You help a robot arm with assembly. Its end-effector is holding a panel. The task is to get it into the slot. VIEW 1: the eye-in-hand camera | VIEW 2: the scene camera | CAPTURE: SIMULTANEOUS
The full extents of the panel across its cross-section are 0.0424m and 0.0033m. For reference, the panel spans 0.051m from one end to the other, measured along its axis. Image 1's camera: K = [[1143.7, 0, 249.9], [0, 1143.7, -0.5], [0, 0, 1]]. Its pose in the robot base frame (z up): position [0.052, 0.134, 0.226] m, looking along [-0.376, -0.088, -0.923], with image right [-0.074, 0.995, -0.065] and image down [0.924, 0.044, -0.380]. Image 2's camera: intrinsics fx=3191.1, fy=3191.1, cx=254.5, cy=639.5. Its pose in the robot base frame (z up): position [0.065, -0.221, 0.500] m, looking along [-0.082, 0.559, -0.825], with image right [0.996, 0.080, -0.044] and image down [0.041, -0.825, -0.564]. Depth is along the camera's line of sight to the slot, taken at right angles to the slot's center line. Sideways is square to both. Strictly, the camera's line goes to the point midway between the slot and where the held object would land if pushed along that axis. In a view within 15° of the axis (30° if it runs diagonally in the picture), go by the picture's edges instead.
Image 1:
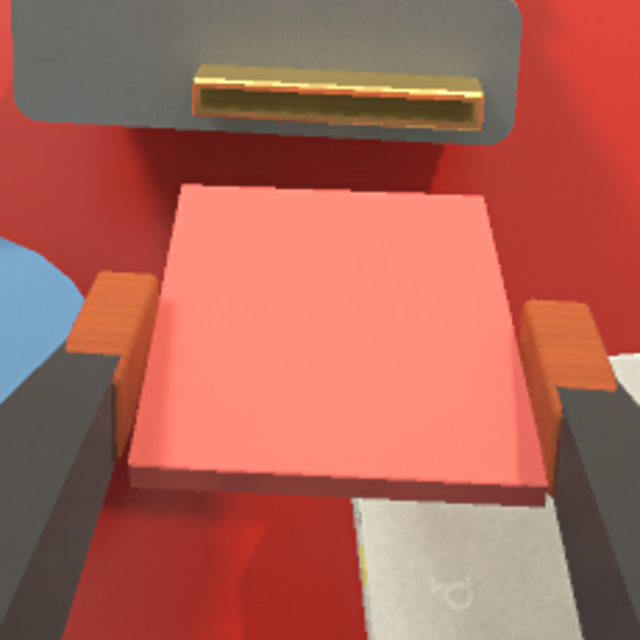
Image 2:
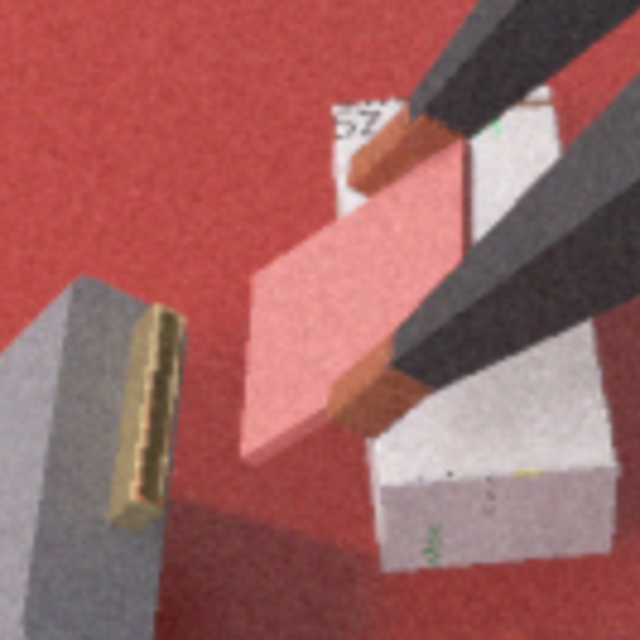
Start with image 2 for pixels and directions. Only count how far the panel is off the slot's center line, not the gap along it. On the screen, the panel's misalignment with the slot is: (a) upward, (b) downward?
(b) downward

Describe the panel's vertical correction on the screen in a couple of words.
Move it up

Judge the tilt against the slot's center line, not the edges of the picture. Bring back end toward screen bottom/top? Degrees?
Toward screen top, 8°

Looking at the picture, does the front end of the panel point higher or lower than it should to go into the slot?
higher

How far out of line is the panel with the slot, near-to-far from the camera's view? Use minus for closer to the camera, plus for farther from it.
+4 mm

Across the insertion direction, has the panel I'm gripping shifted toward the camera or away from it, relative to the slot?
It has shifted away from the camera.

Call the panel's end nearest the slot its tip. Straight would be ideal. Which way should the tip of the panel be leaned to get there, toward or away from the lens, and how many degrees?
Away from the lens, 8°

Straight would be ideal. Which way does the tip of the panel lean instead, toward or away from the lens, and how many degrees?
Toward the lens, 8°

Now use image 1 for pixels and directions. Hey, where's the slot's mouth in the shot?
(336, 105)

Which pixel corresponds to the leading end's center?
(331, 199)

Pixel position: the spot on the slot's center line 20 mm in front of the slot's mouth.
(332, 151)

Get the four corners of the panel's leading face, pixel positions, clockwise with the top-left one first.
(182, 184), (482, 195), (480, 214), (182, 203)

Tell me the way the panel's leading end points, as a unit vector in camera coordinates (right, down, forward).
[0.05, -0.41, 0.91]

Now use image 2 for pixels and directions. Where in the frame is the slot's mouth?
(159, 405)

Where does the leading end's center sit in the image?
(253, 369)

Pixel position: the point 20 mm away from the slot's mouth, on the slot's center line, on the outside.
(219, 349)

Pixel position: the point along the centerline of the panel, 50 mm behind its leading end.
(462, 236)

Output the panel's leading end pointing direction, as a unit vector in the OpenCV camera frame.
[-0.70, 0.39, 0.60]

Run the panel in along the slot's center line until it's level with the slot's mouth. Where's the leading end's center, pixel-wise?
(195, 421)

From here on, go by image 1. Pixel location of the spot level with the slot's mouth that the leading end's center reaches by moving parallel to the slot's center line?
(334, 151)
